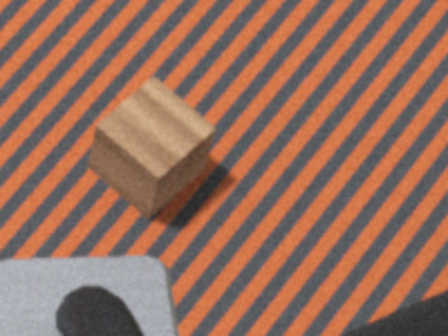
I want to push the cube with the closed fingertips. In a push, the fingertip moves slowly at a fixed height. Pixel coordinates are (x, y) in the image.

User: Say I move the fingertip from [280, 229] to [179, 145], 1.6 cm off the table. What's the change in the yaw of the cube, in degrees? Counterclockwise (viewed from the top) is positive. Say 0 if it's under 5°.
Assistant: 26
